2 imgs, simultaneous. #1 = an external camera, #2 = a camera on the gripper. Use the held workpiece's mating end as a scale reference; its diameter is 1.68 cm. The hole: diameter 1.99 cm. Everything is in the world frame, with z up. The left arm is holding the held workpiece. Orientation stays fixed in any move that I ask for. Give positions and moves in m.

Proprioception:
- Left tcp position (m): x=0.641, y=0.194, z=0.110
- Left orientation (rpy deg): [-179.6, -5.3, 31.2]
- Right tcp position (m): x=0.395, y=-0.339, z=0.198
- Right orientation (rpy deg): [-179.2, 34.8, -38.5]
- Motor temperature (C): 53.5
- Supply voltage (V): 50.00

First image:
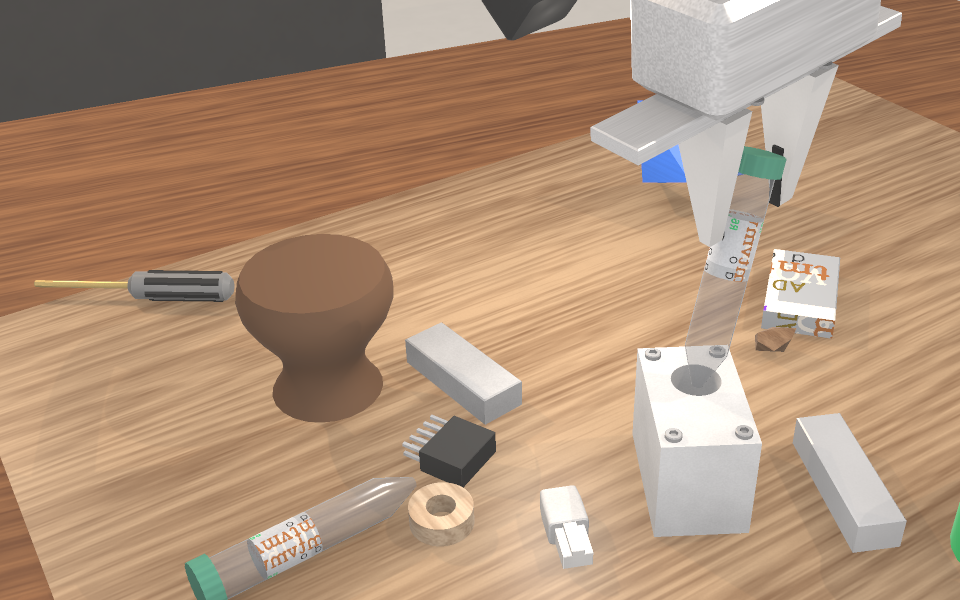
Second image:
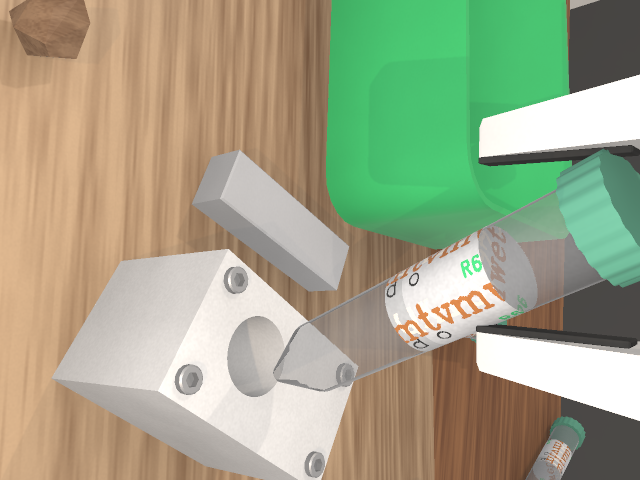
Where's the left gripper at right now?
x=0.641, y=0.194, z=0.110
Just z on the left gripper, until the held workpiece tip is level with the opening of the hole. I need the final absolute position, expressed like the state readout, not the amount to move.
x=0.641, y=0.194, z=0.107
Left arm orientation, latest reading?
[-179.6, -5.3, 31.2]
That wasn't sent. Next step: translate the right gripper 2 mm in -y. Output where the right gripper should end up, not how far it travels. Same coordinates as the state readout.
x=0.395, y=-0.341, z=0.198
